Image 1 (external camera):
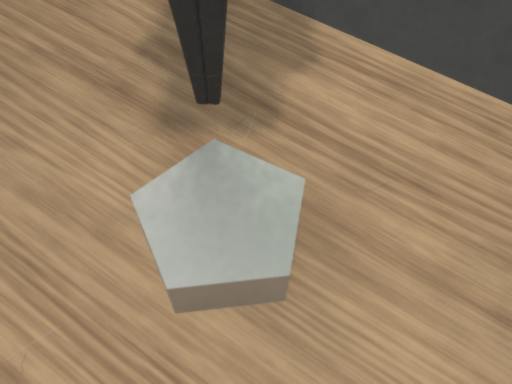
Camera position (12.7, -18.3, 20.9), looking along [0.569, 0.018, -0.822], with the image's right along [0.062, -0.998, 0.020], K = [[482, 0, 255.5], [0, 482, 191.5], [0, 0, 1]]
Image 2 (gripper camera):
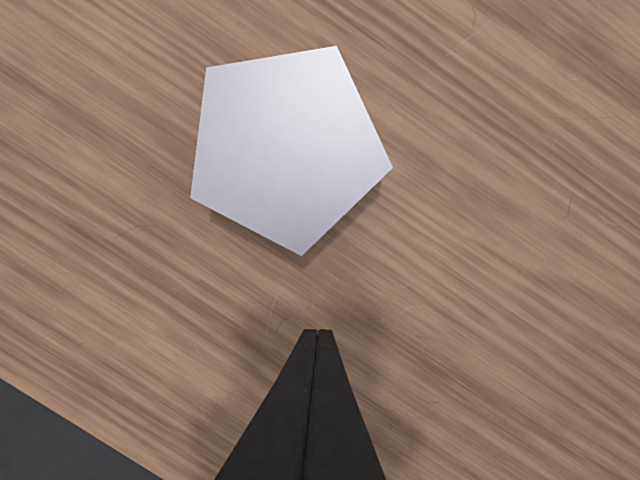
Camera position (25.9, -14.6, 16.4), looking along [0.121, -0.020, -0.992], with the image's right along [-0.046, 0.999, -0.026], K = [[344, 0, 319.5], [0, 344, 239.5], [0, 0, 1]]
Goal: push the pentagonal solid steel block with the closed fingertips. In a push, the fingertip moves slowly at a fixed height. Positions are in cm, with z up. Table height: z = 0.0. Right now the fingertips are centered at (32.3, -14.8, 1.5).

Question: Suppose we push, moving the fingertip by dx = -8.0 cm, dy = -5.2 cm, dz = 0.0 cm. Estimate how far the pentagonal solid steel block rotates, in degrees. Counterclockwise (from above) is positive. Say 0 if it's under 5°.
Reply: -26

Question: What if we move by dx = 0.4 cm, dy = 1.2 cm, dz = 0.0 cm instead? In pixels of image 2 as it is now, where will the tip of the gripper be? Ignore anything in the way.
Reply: (343, 350)

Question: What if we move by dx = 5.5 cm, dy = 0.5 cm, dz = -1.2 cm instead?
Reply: (323, 435)
